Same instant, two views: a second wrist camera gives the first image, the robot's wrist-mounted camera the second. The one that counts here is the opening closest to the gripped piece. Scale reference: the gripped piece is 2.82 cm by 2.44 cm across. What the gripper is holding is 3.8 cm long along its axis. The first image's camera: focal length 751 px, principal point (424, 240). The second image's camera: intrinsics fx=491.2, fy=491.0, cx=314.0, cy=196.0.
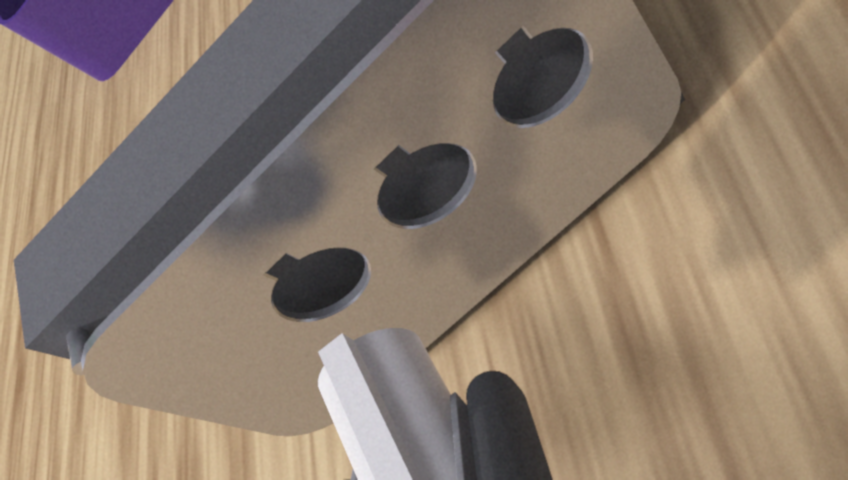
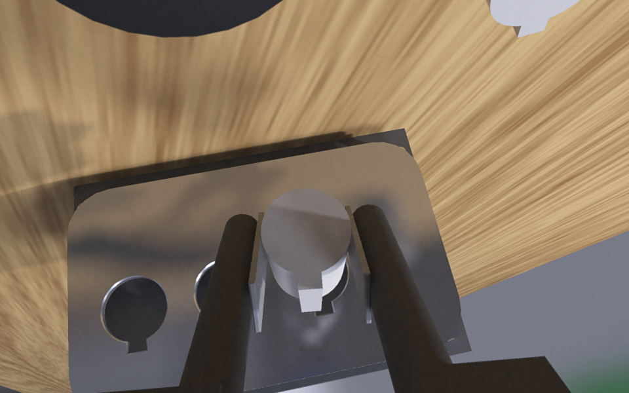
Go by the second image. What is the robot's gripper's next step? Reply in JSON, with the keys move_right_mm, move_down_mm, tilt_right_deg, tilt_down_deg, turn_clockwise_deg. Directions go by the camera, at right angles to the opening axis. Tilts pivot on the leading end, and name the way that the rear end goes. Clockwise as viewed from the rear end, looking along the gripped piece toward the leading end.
{"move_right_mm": 3.1, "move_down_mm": -3.4, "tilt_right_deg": 0, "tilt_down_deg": 0, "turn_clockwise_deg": -7}
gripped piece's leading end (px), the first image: (371, 365)
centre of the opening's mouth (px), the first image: (322, 286)
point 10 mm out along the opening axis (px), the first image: (336, 315)
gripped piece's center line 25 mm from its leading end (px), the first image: (419, 463)
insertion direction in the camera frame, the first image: [-0.42, -0.67, 0.61]
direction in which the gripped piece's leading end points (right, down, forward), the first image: [-0.42, -0.67, 0.61]
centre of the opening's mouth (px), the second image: (316, 272)
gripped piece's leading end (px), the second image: (307, 263)
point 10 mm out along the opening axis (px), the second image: (316, 266)
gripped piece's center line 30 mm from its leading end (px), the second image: (306, 237)
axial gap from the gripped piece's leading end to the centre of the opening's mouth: 29.1 mm
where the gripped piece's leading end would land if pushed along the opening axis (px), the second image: (308, 281)
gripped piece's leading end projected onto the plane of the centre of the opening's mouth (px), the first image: (325, 273)
